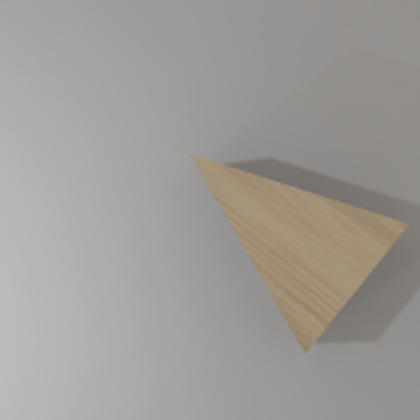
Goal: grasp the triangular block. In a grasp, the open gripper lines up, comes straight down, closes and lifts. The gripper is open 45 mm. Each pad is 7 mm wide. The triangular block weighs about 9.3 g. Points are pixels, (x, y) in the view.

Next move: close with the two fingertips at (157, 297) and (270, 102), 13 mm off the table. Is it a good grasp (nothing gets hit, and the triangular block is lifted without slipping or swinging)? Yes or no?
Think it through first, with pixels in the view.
Way in: clear.
The fingers overlap it by 11 mm from their tips.
Width at the pads: 9 mm
Once gripped, the pads press on it about 20° from head-on.
Weight: about 9.3 g
Center of mass: (299, 245), 19 mm horizontally from the middle of where it's gripped
The pads can hold that.
Answer: Yes
